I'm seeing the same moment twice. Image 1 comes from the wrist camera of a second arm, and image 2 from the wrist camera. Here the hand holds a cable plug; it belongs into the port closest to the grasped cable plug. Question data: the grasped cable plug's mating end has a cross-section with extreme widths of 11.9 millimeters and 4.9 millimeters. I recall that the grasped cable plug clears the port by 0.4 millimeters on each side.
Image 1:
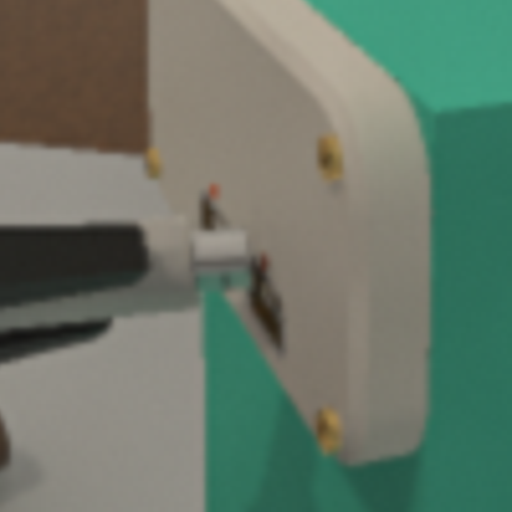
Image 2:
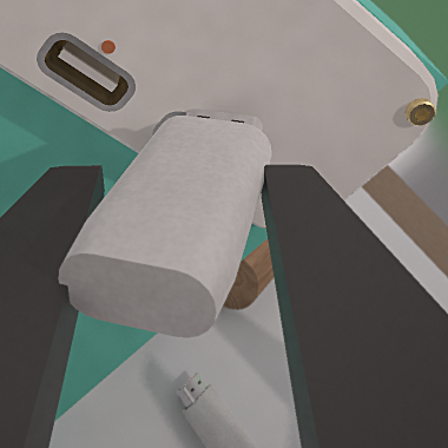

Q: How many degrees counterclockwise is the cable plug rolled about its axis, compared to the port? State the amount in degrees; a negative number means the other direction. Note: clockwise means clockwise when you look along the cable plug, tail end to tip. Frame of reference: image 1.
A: 39

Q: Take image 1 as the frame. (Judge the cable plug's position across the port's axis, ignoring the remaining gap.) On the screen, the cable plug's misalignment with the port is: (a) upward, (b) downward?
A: (a) upward

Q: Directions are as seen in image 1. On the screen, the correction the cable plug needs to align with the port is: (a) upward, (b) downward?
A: (b) downward

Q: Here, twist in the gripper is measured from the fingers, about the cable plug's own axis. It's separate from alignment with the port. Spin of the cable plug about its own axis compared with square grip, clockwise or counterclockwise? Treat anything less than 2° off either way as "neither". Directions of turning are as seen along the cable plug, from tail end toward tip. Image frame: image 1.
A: neither

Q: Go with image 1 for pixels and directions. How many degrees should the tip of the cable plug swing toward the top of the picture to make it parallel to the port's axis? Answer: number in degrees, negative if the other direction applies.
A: 3

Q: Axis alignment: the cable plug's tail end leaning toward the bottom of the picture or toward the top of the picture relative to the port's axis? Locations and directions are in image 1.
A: Up

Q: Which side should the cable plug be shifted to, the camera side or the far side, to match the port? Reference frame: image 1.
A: The far side, 3.2 mm.

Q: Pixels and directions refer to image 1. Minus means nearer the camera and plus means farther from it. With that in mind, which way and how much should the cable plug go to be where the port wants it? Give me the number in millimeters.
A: +3.2 mm

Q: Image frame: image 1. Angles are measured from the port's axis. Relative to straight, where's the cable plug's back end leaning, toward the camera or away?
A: It's leaning away from the camera.

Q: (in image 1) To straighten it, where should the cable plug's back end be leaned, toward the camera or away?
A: It should be leaned toward the camera.
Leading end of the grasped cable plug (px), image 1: (251, 257)
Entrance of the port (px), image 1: (265, 307)
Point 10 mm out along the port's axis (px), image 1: (180, 320)
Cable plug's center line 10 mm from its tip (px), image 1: (162, 266)
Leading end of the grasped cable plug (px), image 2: (223, 126)
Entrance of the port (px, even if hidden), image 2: (196, 145)
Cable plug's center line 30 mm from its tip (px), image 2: (160, 247)
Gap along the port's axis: 1.8 mm
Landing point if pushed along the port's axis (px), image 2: (223, 120)
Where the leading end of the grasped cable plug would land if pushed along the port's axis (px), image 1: (266, 255)
